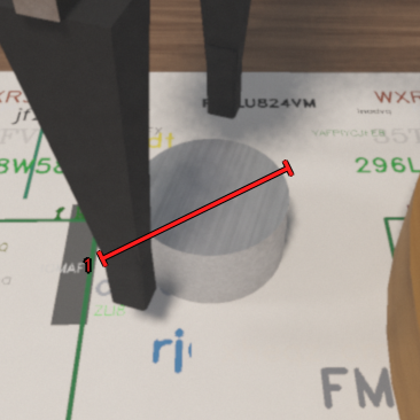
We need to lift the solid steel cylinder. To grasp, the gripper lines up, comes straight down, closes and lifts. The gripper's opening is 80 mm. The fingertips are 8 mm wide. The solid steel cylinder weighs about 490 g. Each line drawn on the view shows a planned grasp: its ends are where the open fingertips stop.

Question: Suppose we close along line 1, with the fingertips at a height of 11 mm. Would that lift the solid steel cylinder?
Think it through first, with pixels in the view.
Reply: Open fingertips: [102, 258] and [288, 168]
Way in: clear.
The fingers overlap it by 17 mm from their tips.
Width at the pads: 52 mm
Once gripped, the pads press on it about 5° from head-on.
Weight: about 490 g
Center of mass: [211, 218], 7 mm horizontally from the middle of where it's gripped
The pads can hold that.
Answer: Yes.
